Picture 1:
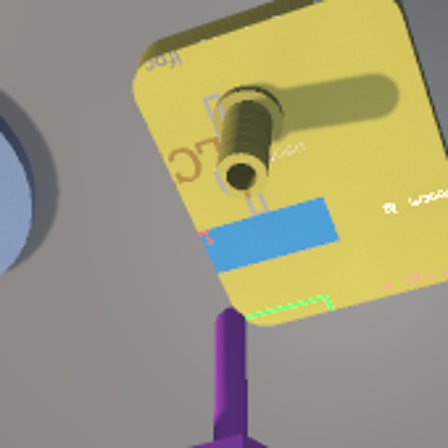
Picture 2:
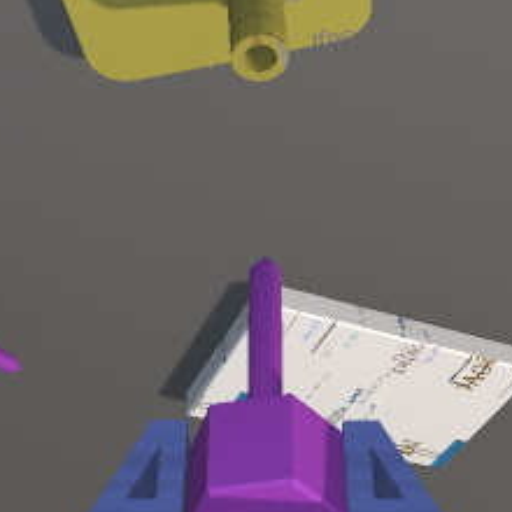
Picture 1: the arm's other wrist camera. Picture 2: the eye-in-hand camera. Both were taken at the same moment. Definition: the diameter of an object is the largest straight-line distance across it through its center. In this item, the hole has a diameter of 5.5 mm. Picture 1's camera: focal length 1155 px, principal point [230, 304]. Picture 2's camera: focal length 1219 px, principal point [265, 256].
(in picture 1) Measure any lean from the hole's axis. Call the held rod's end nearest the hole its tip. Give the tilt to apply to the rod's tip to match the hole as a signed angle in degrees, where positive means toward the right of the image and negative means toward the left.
+4°

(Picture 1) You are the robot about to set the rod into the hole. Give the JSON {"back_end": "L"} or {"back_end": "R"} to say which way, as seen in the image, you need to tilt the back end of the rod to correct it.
{"back_end": "L"}

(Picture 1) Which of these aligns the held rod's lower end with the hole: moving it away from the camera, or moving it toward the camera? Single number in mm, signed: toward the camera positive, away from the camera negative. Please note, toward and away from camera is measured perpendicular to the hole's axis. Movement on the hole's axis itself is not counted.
-2.4

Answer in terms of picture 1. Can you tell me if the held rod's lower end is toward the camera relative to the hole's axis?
yes

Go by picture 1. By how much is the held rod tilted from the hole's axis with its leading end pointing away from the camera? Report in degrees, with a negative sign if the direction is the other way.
-5

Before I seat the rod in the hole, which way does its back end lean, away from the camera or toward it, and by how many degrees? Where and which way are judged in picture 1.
Away from the camera, by 5 degrees.

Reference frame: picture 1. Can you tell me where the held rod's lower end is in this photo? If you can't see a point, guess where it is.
[230, 309]

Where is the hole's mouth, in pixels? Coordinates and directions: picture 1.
[241, 176]

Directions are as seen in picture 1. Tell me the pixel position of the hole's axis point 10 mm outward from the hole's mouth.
[237, 207]

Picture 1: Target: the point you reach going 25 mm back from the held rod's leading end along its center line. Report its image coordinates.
[230, 438]

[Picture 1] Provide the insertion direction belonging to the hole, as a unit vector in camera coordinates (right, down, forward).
[0.07, -0.61, 0.79]

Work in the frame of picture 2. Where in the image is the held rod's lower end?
[265, 260]

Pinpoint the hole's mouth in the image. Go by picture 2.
[259, 58]

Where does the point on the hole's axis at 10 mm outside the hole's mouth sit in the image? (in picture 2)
[263, 99]

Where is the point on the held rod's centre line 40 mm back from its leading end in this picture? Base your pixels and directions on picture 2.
[265, 494]

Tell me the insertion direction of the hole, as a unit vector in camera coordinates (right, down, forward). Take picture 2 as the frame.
[-0.05, -0.74, 0.67]

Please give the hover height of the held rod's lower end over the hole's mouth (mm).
41.6 mm

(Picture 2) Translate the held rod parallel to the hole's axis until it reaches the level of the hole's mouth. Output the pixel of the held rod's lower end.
[251, 69]

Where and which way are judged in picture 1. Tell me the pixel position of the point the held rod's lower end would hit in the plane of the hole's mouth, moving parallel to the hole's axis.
[247, 165]

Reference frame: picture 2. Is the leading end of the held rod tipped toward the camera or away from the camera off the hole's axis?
away

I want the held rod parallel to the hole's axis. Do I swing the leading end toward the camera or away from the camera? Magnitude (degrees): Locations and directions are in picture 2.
toward, 6°
